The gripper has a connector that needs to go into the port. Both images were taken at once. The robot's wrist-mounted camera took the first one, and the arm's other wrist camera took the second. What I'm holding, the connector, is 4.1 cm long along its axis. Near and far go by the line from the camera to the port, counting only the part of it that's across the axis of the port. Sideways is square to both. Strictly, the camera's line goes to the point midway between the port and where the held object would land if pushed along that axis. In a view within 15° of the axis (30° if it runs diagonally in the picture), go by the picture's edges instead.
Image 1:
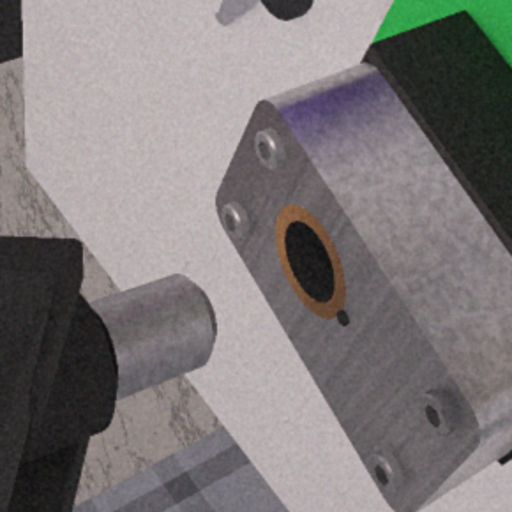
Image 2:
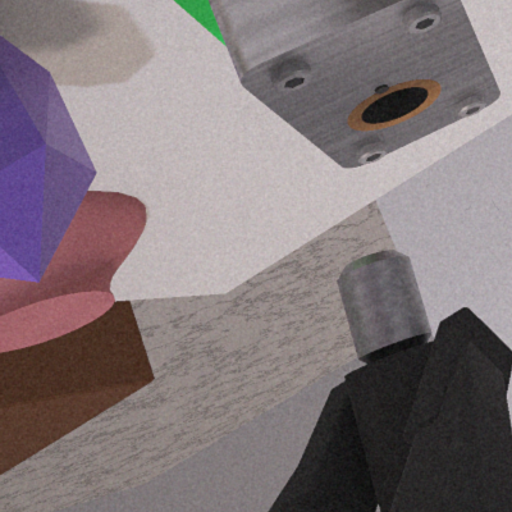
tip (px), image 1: (198, 316)
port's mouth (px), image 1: (309, 261)
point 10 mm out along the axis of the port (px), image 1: (242, 293)
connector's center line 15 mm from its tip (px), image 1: (71, 362)
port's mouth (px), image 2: (395, 105)
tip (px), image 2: (370, 259)
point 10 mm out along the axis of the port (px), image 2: (420, 162)
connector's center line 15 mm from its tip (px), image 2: (400, 364)
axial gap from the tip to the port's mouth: 21 mm
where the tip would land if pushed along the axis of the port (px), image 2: (317, 130)
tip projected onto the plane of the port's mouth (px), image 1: (353, 243)

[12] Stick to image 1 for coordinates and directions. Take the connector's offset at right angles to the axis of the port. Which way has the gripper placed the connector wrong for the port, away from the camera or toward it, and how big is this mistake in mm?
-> Toward the camera, 12 mm.

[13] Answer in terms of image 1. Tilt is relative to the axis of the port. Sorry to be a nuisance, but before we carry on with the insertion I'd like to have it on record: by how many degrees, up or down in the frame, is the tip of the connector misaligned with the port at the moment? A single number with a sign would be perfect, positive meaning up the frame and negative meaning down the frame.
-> -5°

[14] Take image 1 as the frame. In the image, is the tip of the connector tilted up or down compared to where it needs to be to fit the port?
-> down

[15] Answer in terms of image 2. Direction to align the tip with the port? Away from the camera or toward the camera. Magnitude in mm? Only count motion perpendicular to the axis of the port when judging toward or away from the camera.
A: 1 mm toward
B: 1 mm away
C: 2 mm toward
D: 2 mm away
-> D

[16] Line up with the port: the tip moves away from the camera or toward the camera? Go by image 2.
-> away
